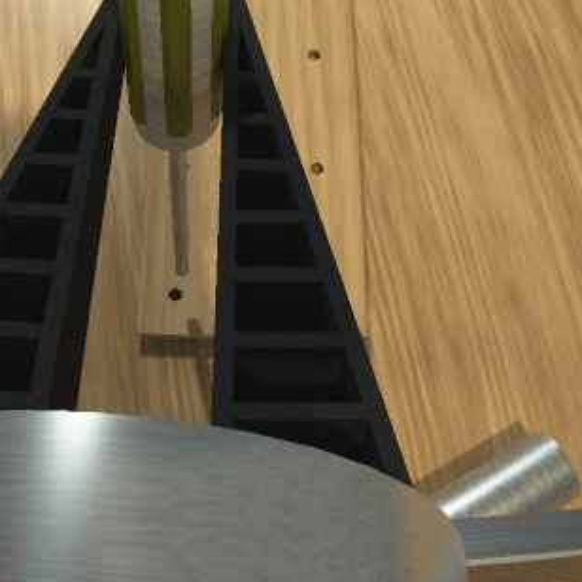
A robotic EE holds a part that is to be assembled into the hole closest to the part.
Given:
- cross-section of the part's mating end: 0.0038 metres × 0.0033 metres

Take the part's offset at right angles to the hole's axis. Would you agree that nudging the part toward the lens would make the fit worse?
No
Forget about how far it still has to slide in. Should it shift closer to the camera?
Yes
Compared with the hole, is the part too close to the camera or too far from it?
Too far
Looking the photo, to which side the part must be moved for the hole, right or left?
Left
